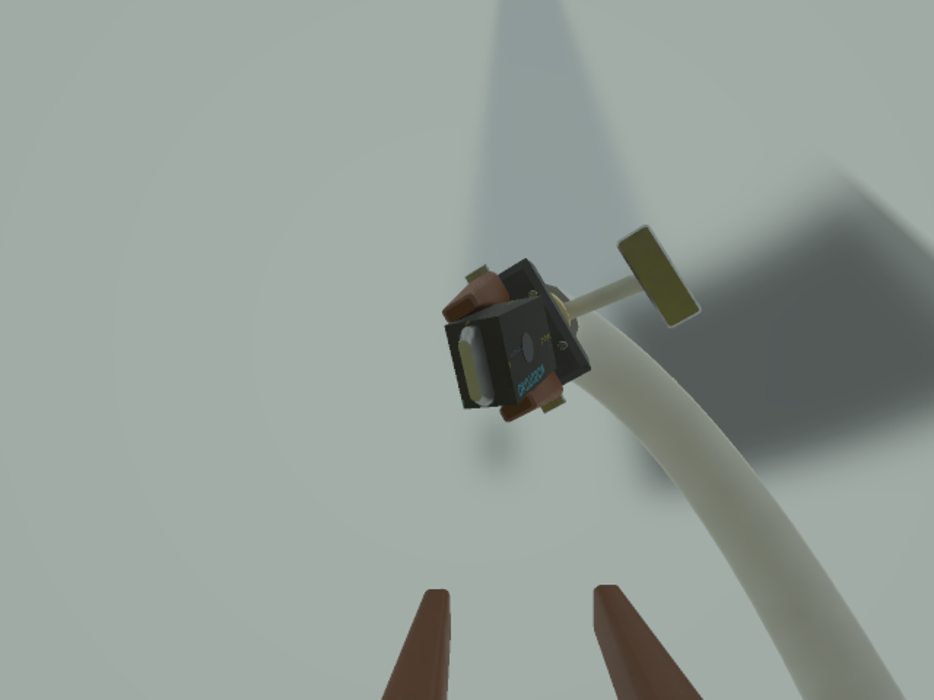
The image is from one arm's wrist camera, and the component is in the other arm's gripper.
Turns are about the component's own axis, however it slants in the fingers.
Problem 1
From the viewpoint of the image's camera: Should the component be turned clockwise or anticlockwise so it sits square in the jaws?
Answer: anticlockwise
